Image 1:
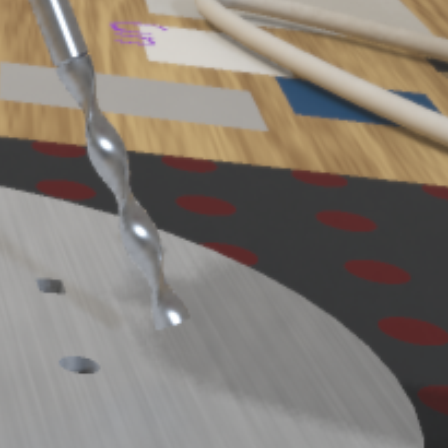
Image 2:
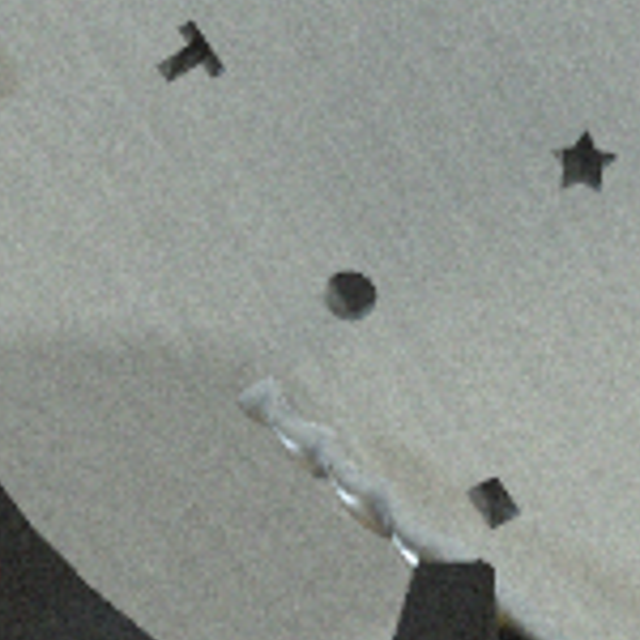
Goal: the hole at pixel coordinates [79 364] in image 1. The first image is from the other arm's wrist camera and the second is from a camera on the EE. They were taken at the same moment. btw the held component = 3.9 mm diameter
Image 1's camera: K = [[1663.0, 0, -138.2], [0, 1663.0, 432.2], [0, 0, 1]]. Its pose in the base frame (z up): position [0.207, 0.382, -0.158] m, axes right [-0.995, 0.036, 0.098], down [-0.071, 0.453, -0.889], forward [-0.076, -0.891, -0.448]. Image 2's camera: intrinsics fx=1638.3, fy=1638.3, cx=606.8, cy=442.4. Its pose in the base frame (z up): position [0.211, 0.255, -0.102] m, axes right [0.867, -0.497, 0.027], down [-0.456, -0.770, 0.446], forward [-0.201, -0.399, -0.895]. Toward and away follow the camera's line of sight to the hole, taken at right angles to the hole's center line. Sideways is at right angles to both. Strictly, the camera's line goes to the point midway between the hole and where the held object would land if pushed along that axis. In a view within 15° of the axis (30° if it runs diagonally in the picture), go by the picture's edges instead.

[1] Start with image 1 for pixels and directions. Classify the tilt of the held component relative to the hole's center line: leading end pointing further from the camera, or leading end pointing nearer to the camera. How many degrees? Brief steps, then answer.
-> If it were straight, the held component would be seen about 69° from end-on
It's seen about 82° from end-on
Its back end leans 82 - 69 = 13° further from the camera, so its leading end points nearer to the camera
=> nearer, 13°
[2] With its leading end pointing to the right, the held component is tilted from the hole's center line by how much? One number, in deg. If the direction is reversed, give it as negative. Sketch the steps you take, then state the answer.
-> Leading end at (173, 323)
30 mm back along its center line: (71, 59)
If it were straight, that would be at (228, 45)
The difference has a component of 153.4 px to the left
At about 9.9 px/mm, that's 153.4 / 9.9 = 15.5 mm
Its back end leans asin(15.5 / 30) = 31° that way, so its leading end points to the right
=> 31
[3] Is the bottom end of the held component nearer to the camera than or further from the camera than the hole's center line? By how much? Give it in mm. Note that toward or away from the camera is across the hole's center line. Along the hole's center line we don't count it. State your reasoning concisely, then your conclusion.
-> Image 1: leading end at (173, 323), hole at (79, 364)
Image 2: leading end at (256, 393), hole at (349, 296)
Let g be the gap along the axis, d the offset away from image 1's camera, and s the offset to the right in image 1
s ≈ 9.0 mm
In image 1 it looks 6.0 mm out along the axis: 0.92 g + 0.4 d - 0.01 s = 6.0
In image 2 it looks 9.8 mm out along the axis: 0.38 g + 0.75 d + 0.53 s = 9.8
Solving: g = 4.7 mm, d = 4.3 mm
=> further, 4.3 mm
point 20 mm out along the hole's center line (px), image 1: (110, 186)
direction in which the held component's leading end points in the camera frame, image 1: [0.38, 0.91, 0.14]
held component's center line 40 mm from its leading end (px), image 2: (516, 631)
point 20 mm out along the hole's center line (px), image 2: (318, 398)
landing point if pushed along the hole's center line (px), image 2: (265, 369)
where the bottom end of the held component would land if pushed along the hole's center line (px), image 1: (165, 364)
